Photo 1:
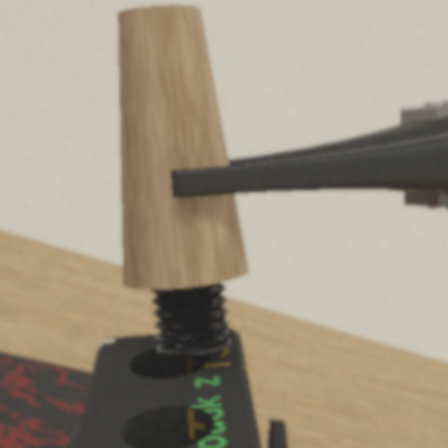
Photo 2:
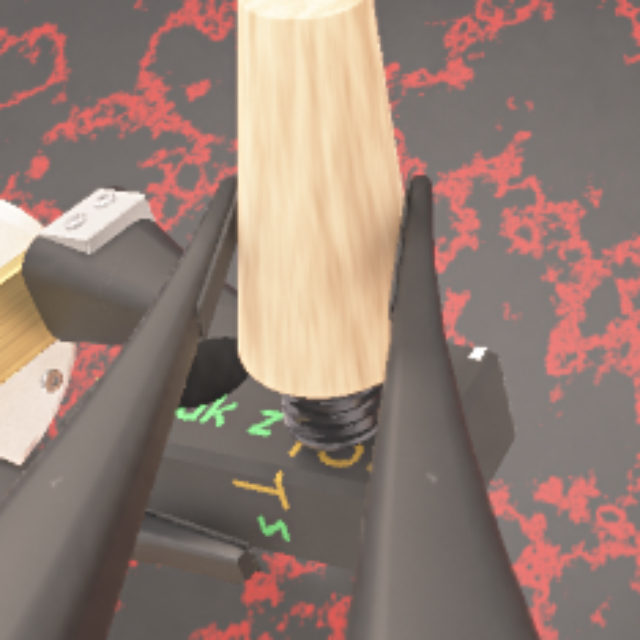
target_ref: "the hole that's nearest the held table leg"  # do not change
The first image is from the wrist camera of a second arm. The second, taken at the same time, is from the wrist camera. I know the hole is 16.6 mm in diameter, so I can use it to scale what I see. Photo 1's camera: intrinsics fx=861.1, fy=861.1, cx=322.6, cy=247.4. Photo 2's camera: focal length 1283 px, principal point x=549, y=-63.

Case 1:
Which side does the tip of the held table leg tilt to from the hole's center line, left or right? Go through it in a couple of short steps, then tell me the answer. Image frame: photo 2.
Tip at x=338, y=412
50 mm back along its center line: x=315, y=121
If it were straight, that would be at x=256, y=119
The difference has a component of 55.9 px right
At about 7.78 px/mm, that's 55.9 / 7.78 = 7.2 mm
Its back end leans asin(7.2 / 50) = 8° that way, so its tip points left
So: Left
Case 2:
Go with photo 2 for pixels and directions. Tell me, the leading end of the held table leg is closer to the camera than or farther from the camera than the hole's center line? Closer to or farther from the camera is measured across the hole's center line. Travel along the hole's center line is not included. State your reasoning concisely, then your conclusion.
Photo 2: tip at x=338, y=412, hole at x=355, y=399
Photo 1: tip at x=194, y=347, hole at x=169, y=361
Let g be the gap along the axis, d the offset away from photo 2's camera, and s the offset to the right in photo 2
s ≈ -3.0 mm
In photo 2 it looks -1.0 mm out along the axis: 0.78 g + 0.63 d + 0.01 s = -1.0
In photo 1 it looks 2.4 mm out along the axis: 0.91 g - 0.25 d + 0.31 s = 2.4
Solving: g = 2.4 mm, d = -4.5 mm
So: Closer
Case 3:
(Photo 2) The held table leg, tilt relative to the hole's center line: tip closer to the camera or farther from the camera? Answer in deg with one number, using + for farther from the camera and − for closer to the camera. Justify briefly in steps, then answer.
If it were straight, the held table leg would be seen about 51° from end-on
It's seen about 47° from end-on
Its back end leans 51 - 47 = 4° closer to the camera, so its tip points farther from the camera
So: 4
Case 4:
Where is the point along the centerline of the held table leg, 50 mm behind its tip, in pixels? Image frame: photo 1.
x=169, y=108
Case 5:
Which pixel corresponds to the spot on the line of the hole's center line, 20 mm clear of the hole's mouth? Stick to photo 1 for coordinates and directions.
x=162, y=271
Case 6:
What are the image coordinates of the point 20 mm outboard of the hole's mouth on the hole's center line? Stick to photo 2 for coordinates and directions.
x=326, y=291
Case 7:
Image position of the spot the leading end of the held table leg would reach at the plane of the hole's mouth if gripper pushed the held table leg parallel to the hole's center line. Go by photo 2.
x=341, y=425
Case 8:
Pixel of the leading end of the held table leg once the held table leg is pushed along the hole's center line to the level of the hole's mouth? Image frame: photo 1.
x=195, y=358
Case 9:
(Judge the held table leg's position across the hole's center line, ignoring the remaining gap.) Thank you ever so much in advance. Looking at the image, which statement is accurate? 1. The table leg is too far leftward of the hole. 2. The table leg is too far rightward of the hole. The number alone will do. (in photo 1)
2
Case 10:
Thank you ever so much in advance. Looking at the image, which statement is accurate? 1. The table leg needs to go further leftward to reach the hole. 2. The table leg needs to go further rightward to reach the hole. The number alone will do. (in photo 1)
1
